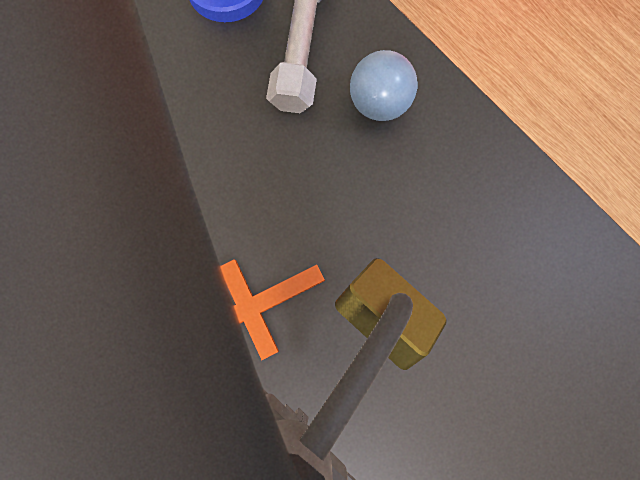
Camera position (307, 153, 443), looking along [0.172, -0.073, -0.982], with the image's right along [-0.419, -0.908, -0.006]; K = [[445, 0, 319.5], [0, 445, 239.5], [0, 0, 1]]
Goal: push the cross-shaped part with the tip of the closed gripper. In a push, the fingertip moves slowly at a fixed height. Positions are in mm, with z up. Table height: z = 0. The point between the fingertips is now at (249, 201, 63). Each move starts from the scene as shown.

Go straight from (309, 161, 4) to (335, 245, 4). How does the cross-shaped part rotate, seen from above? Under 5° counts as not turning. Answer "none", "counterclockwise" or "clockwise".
clockwise

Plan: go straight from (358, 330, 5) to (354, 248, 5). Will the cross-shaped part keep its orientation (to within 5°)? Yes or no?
Yes

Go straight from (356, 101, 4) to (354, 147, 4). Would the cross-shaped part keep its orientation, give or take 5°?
Yes.

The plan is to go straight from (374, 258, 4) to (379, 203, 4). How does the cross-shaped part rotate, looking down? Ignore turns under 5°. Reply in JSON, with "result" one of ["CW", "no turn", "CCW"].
{"result": "CW"}

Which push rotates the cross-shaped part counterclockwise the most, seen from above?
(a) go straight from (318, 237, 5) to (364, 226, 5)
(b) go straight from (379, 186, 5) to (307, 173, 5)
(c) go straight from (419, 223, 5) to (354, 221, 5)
(c)

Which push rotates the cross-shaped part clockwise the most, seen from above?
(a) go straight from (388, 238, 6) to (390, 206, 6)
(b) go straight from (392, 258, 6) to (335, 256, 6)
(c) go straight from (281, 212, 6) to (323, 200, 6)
(a)

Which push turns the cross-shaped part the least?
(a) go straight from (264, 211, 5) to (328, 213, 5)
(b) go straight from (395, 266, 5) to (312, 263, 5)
(a)

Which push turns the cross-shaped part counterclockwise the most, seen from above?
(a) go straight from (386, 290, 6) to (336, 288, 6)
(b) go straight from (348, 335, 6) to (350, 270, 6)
(a)

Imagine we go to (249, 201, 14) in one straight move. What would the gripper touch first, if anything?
Nothing
